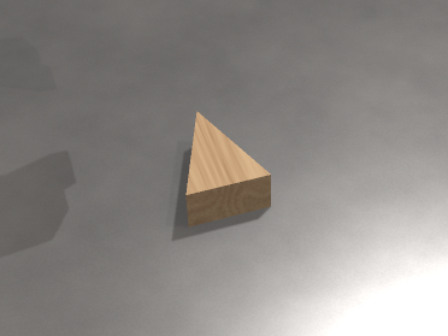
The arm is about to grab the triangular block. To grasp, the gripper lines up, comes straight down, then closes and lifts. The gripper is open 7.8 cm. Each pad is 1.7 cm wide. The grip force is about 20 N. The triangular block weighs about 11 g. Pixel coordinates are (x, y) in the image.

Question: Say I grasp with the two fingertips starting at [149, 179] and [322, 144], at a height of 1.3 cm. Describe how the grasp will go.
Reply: It's held firmly, and lifts cleanly.
